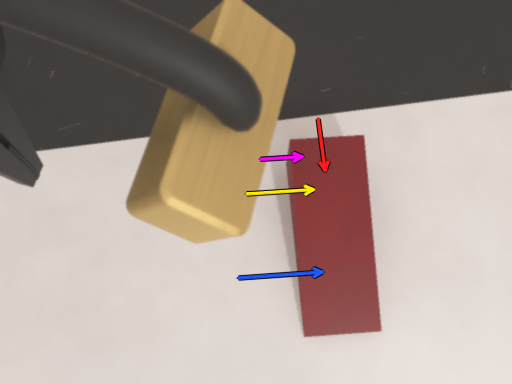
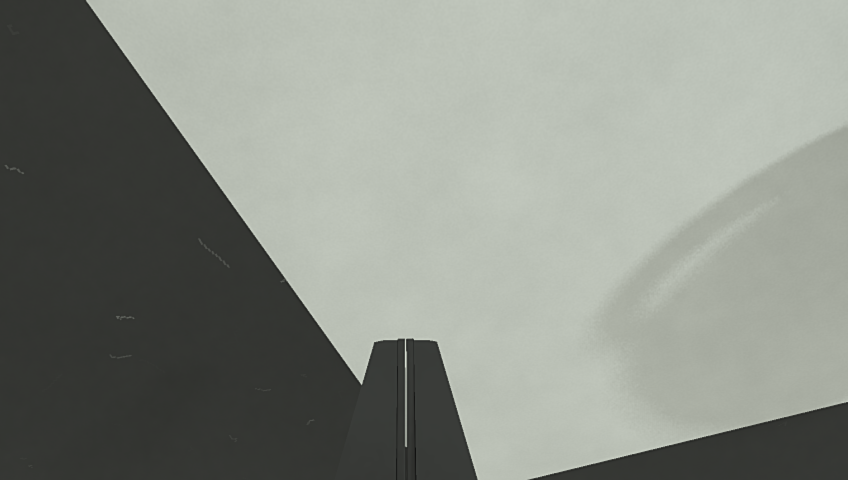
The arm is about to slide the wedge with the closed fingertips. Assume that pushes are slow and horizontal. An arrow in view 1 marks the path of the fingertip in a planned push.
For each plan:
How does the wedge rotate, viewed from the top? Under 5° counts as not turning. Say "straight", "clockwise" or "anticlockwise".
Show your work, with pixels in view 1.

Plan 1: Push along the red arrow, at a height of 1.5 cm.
Center of mass: (329, 212)
Path: (318, 119) to (325, 170)
The line of the push goes through the center of mass.
That leaves almost no lever to turn it.
Answer: straight
